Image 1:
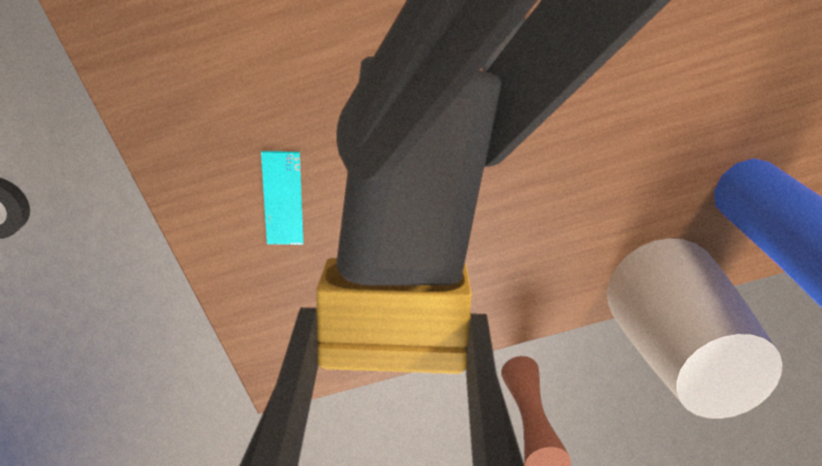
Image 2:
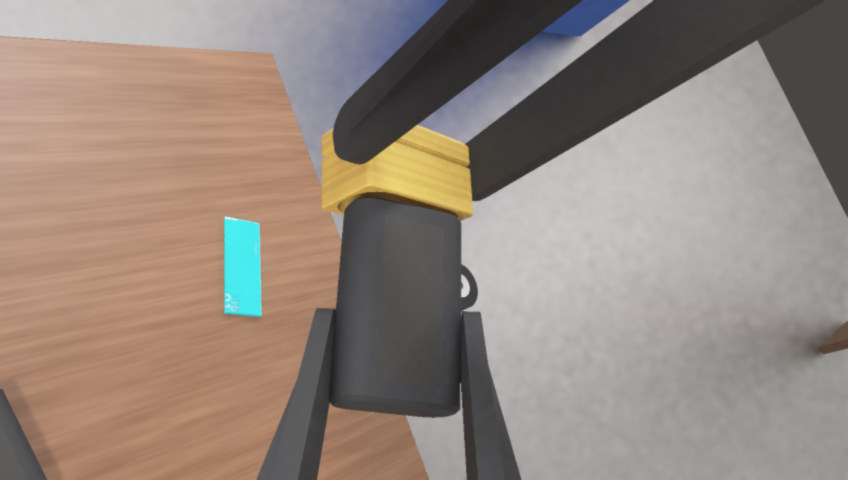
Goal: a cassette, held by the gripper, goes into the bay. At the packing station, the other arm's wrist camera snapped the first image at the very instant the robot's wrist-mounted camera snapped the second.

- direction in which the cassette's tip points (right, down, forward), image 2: [0.03, -0.92, 0.40]
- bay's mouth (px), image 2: (399,212)
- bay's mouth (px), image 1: (395,275)
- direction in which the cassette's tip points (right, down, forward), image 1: [-0.15, 0.92, 0.36]
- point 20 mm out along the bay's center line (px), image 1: (397,203)
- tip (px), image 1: (399,273)
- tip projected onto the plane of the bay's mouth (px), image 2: (403,208)
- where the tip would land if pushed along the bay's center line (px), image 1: (399,280)
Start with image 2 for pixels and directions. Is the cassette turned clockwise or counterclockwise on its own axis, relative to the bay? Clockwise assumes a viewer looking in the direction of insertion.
counterclockwise
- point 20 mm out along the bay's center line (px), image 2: (402,280)
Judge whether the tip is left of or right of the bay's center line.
right
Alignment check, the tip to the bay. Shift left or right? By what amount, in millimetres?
1 mm left
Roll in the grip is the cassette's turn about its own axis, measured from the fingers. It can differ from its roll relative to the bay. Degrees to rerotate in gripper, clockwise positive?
-24°
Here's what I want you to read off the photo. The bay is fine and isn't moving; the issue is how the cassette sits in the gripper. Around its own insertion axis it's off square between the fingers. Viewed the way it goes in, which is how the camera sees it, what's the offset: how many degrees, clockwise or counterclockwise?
24 degrees clockwise
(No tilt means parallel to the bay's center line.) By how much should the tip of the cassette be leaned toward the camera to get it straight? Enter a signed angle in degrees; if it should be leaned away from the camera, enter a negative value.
6°
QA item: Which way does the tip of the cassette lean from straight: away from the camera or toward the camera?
The tip leans 6° away from the camera.
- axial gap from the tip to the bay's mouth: 2 mm
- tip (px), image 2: (403,215)
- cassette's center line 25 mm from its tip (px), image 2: (400,300)
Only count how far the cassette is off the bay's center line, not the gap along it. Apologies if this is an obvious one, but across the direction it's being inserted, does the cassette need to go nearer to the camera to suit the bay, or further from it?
further
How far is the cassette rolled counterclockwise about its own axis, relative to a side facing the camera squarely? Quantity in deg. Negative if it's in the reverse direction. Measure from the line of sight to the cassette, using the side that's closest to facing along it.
-23
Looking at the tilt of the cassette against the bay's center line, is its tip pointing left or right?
right
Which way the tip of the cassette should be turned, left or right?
It should be turned to the left.
